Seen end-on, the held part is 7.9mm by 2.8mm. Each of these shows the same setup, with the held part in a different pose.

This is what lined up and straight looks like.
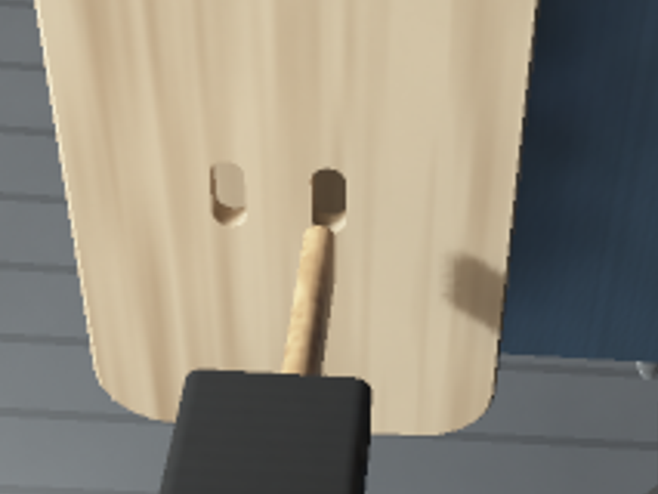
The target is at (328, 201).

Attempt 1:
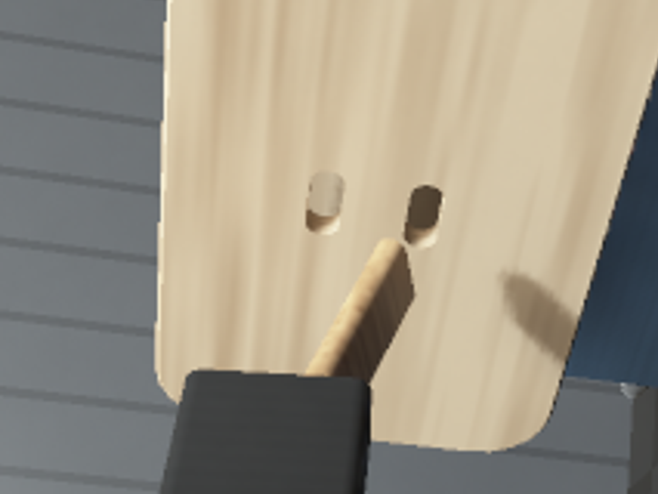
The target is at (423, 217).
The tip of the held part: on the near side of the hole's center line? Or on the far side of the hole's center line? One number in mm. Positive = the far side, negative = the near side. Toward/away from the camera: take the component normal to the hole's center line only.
-0.4
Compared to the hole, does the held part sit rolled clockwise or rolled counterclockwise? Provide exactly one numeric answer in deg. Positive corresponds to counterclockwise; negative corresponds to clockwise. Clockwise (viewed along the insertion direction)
+17
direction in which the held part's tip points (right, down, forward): [0.26, -0.63, 0.73]
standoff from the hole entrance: 8.0 mm

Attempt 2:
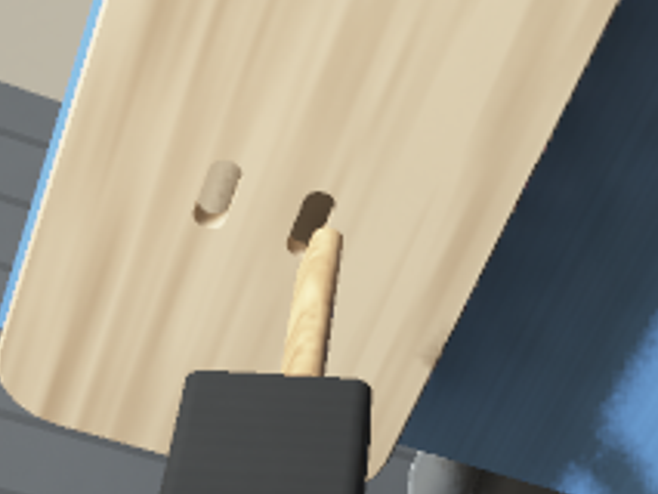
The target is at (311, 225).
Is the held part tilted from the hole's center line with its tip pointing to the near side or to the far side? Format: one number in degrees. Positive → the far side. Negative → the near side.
-9
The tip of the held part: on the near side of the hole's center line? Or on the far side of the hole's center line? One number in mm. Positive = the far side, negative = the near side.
-3.7
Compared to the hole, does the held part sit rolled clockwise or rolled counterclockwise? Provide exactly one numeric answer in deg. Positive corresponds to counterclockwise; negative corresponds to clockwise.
+1
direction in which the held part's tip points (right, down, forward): [-0.03, -0.68, 0.74]
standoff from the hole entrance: 10.2 mm

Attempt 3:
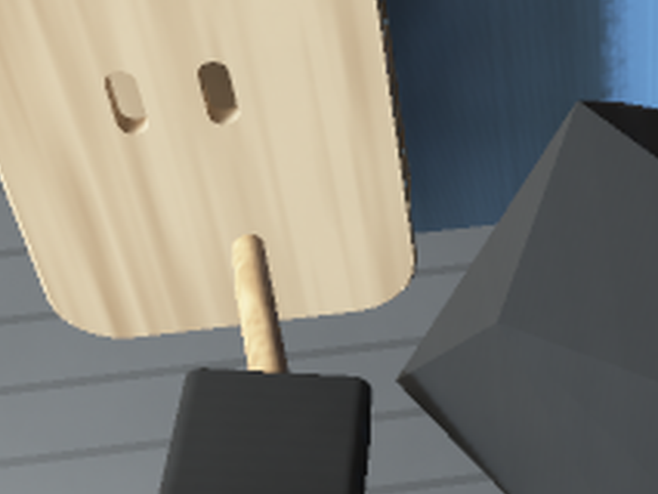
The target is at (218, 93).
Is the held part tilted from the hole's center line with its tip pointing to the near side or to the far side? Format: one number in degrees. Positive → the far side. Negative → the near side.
+2
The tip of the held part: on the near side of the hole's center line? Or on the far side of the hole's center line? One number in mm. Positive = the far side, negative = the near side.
-0.9
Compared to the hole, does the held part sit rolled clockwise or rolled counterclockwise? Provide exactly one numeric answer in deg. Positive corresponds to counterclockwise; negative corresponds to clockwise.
-8
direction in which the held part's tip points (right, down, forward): [-0.28, -0.64, 0.71]
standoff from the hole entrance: 26.9 mm

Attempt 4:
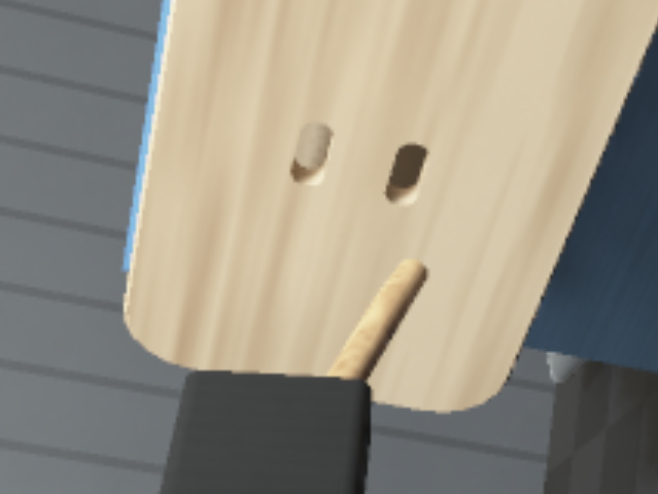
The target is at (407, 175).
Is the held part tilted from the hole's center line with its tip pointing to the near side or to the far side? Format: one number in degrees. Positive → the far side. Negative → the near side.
+3
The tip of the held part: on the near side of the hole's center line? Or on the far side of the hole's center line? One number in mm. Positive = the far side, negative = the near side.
+1.4
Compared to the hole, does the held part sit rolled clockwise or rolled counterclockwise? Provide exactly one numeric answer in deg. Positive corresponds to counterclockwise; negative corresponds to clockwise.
-14
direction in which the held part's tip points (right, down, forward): [0.28, -0.58, 0.77]
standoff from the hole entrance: 14.1 mm

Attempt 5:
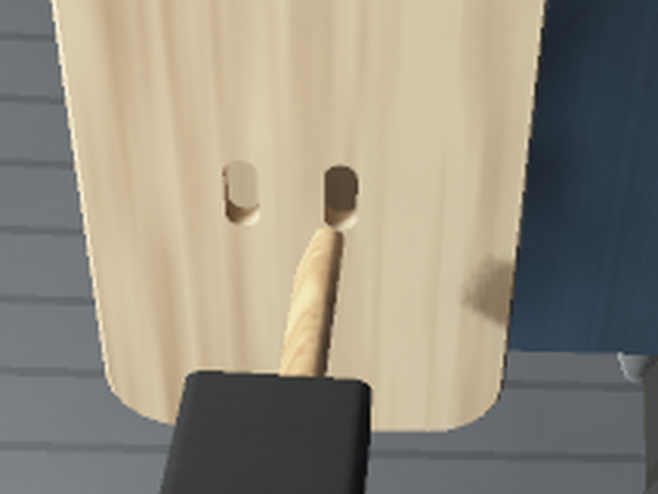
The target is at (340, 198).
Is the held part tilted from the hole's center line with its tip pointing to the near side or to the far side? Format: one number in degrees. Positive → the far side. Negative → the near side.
-1
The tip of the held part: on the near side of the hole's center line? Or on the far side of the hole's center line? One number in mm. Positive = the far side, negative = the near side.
-1.0
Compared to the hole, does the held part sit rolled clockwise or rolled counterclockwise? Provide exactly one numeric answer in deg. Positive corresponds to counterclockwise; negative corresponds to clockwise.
-19
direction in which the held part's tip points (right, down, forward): [-0.03, -0.68, 0.74]
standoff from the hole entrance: 9.6 mm
